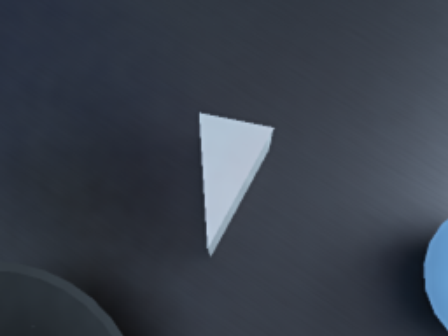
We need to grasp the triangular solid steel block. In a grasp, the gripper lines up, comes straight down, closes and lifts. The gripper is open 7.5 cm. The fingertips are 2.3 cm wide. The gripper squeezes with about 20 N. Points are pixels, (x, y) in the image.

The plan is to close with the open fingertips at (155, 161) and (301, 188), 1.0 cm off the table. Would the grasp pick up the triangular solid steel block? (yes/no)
yes
